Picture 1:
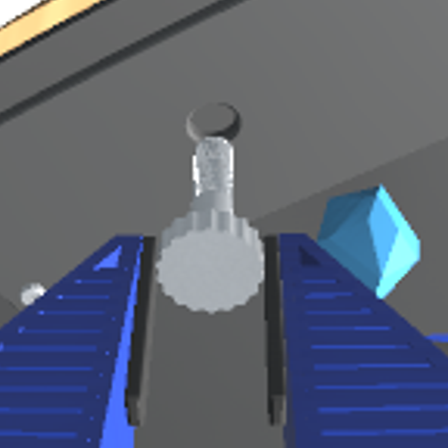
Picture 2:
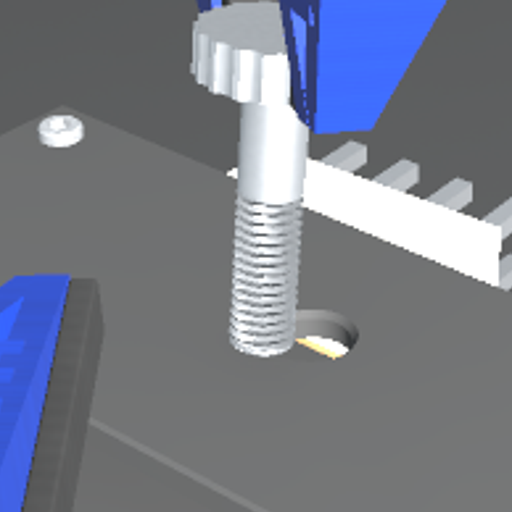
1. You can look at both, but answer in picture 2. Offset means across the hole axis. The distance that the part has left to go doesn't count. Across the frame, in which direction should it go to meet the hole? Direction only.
right

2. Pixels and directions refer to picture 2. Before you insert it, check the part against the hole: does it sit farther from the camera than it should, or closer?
Closer

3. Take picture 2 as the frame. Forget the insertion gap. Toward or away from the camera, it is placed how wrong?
Too much toward the camera

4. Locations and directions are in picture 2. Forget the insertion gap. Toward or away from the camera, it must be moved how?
Away from the camera

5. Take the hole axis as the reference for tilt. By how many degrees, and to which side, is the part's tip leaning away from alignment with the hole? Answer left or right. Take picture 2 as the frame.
5.2 degrees, left

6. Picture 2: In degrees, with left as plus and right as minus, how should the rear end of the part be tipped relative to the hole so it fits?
+5.2°

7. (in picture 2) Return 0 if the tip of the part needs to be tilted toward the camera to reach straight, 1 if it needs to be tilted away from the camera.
1

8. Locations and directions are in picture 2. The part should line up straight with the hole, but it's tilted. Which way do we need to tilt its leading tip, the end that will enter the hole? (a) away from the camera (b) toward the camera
a
